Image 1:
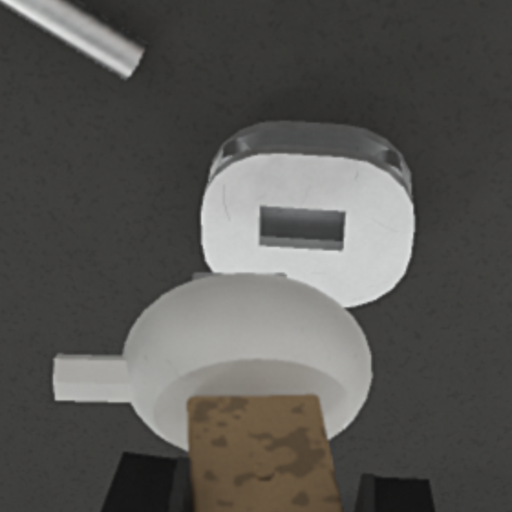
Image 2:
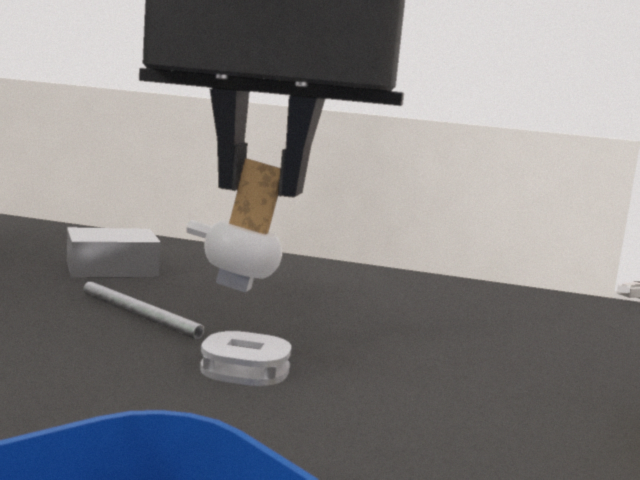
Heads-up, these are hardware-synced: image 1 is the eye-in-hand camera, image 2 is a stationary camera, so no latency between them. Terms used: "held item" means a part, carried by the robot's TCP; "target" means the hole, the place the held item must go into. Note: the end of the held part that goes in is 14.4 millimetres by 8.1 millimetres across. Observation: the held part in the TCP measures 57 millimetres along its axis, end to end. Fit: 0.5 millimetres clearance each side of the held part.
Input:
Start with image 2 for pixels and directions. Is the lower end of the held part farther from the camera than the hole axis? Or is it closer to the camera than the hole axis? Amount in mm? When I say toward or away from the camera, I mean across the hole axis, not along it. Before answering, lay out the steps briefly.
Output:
Image 2: tip at (233, 286), hole at (245, 344)
Image 1: tip at (238, 292), hole at (301, 228)
Let g be the gap along the axis, d the offset away from image 2's camera, and s the offset to the right in image 2
s ≈ -7.4 mm
In image 2 it looks 25.2 mm out along the axis: 0.94 g + 0.33 d = 25.2
In image 1 it looks 10.9 mm out along the axis: 0.6 g - 0.77 d - 0.21 s = 10.9
Solving: g = 24.4 mm, d = 6.9 mm
So: 6.9 mm farther
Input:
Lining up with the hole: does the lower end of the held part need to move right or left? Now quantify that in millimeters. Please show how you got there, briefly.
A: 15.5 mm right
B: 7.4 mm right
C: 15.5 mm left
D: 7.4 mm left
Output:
Tip at (233, 286), hole at (245, 344)
Gap along the axis ≈ 24.3 mm
Pushed straight in, it lands at (229, 338)
Its miss has a component of 16.6 px left
Scale that way ≈ 2.23 px/mm
Offset = 16.6 / 2.23 = 7.4 mm
So: B
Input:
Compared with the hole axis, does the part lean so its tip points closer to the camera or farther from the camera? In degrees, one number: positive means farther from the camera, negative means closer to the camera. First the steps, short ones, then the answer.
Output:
If it were straight, the part would be seen about 75° from end-on
It's seen about 76° from end-on
Its tail end leans 76 - 75 = 1° farther from the camera, so its tip points closer to the camera
So: -1
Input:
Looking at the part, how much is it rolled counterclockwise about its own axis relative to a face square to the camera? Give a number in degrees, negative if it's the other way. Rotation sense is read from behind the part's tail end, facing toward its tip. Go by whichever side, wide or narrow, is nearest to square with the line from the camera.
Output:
-14
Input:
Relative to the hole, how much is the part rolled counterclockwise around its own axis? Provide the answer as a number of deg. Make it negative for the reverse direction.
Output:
-2
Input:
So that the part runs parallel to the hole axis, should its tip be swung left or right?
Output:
right
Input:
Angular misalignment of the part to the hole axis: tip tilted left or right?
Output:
left
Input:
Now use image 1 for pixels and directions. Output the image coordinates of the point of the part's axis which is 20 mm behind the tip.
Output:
(248, 377)
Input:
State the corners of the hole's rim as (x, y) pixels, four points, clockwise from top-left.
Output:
(259, 205), (346, 211), (343, 251), (258, 245)
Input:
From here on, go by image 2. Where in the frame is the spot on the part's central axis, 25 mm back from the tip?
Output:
(247, 233)
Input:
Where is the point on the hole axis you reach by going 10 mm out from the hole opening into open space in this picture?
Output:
(247, 322)
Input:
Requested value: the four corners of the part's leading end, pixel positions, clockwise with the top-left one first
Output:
(216, 283), (221, 280), (249, 289), (245, 292)
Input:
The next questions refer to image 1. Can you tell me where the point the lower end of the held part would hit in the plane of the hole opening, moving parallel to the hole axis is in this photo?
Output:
(253, 203)
